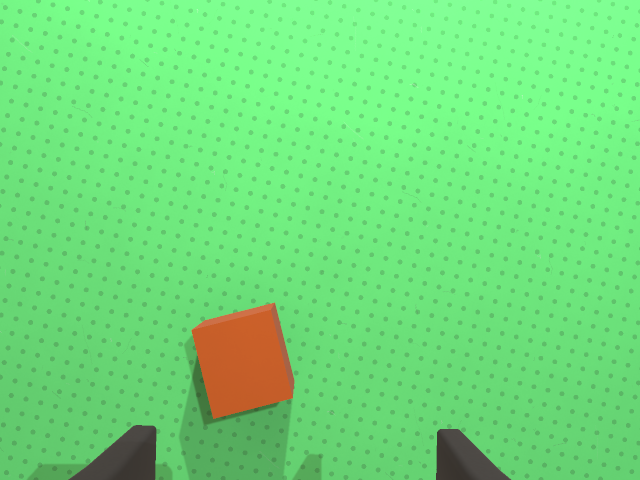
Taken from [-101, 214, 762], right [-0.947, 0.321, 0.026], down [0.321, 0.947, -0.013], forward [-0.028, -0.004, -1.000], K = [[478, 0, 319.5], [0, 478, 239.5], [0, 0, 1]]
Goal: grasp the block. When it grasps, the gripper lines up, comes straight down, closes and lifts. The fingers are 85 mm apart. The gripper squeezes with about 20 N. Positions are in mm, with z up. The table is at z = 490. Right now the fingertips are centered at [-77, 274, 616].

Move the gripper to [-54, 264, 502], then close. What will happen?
It's held firmly, and lifts cleanly.

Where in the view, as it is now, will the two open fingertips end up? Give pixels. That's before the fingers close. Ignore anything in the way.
[175, 360] and [333, 363]

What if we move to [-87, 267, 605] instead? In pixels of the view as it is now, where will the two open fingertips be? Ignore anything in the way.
[188, 411] and [447, 414]

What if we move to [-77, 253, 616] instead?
[133, 390] and [413, 394]

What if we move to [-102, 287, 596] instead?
[254, 443] and [497, 446]

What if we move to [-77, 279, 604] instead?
[172, 454] and [430, 457]
